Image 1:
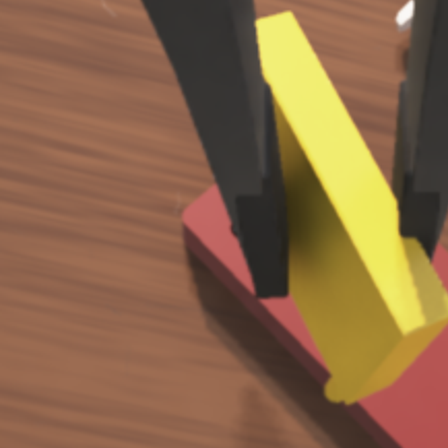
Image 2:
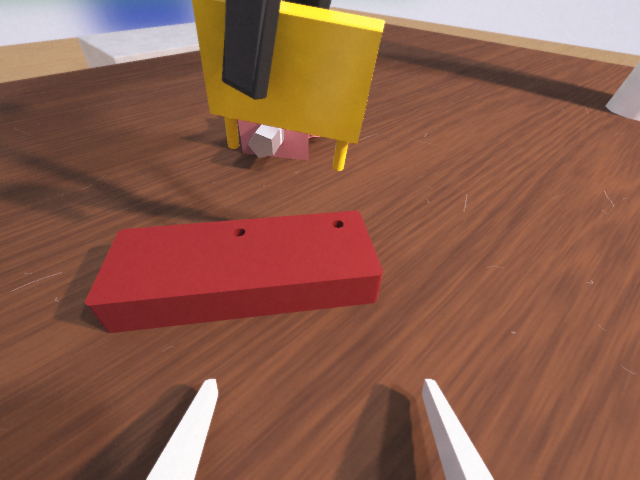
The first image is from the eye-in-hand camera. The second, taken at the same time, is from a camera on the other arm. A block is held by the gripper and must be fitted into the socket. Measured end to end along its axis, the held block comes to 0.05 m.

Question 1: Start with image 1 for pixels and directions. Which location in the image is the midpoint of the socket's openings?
(307, 295)

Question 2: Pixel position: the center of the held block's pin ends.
(286, 294)

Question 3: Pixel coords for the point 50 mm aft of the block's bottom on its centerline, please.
(343, 163)

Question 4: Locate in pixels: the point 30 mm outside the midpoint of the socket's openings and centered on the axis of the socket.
(326, 260)

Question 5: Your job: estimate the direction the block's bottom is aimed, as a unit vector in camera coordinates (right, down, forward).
[-0.25, 0.40, 0.88]

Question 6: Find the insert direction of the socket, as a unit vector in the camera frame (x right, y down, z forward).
[-0.19, 0.25, 0.95]

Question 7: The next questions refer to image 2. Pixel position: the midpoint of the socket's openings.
(289, 228)

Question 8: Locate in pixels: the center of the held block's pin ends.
(285, 157)

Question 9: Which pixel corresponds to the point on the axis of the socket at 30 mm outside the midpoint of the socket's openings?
(285, 165)

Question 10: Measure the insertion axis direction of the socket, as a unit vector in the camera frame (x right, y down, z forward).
[-0.01, 0.75, 0.67]

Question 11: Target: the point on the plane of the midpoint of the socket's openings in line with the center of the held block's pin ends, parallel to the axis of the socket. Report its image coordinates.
(288, 214)

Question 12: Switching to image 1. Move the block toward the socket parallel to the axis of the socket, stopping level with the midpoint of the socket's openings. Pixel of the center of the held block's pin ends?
(273, 322)

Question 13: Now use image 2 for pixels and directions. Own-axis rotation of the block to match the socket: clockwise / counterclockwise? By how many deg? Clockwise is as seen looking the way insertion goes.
Counterclockwise, 19°

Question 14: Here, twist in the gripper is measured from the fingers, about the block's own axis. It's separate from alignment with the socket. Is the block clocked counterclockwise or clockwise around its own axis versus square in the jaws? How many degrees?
Counterclockwise, 26°

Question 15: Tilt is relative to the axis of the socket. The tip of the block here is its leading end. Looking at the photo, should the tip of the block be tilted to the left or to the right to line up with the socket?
To the right.

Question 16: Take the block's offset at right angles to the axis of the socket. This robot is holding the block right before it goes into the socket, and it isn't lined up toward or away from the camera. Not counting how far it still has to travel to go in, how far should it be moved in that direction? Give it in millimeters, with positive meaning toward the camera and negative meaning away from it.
+10 mm

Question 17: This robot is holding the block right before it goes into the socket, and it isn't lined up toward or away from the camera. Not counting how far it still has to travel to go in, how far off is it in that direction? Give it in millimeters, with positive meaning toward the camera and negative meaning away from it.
-10 mm

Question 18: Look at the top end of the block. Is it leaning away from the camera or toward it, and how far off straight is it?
Toward the camera, 9 degrees

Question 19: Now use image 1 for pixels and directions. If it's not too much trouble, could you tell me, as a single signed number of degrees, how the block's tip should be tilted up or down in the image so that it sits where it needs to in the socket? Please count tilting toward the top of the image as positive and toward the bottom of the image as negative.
+9°

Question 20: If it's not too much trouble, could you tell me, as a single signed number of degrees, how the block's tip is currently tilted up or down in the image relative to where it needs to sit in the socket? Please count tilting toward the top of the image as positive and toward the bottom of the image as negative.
-9°
